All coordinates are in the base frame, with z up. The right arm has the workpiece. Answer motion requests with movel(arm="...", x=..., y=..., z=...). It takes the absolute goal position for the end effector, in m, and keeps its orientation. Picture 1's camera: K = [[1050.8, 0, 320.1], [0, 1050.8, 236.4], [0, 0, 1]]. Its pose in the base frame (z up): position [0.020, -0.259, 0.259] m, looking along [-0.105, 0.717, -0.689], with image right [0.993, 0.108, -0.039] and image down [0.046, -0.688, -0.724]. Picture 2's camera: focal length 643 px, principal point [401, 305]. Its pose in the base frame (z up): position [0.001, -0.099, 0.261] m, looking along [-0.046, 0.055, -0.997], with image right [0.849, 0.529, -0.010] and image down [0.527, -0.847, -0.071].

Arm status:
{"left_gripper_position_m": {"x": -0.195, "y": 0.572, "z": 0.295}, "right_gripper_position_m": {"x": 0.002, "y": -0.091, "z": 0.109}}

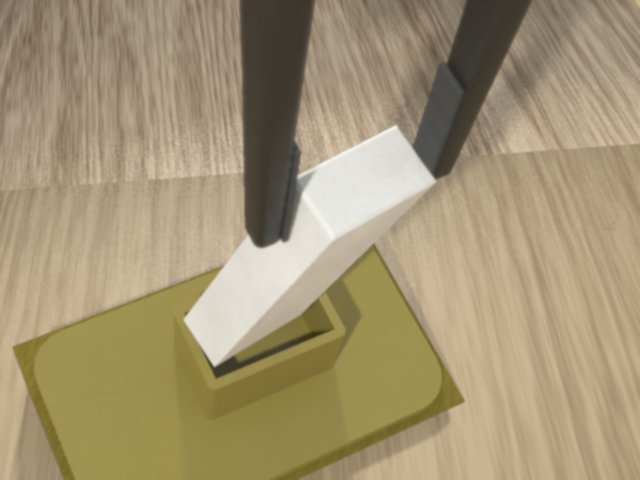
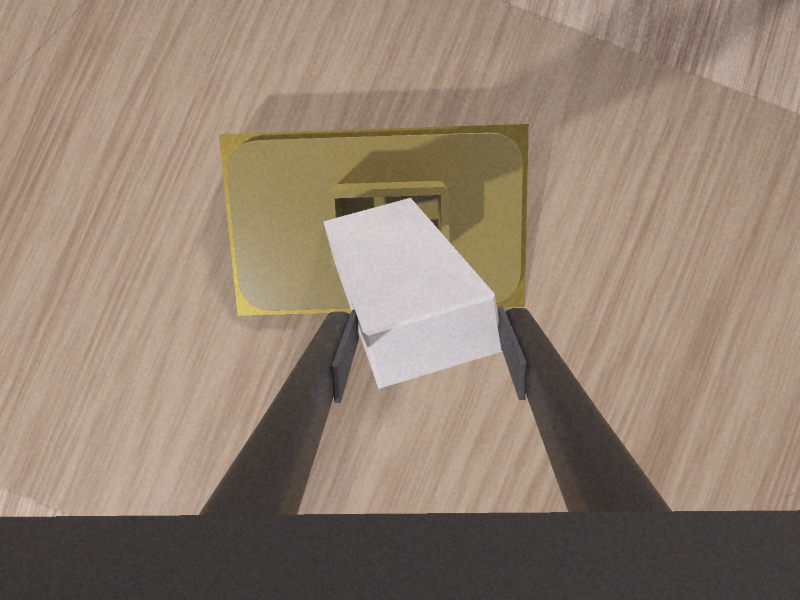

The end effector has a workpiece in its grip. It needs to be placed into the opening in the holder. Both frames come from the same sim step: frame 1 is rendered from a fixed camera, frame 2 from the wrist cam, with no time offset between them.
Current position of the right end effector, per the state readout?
{"x": 0.002, "y": -0.091, "z": 0.109}
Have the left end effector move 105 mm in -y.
movel(arm="left", x=-0.195, y=0.467, z=0.295)
